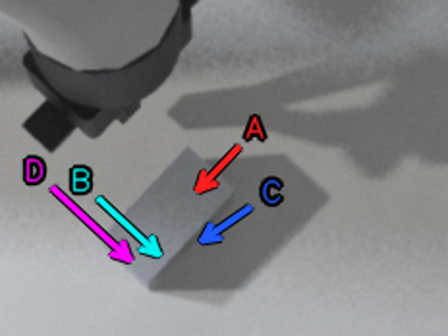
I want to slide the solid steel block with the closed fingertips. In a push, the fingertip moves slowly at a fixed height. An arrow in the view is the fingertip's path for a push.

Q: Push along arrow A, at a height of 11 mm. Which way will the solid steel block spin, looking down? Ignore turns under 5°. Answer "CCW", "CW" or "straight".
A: straight
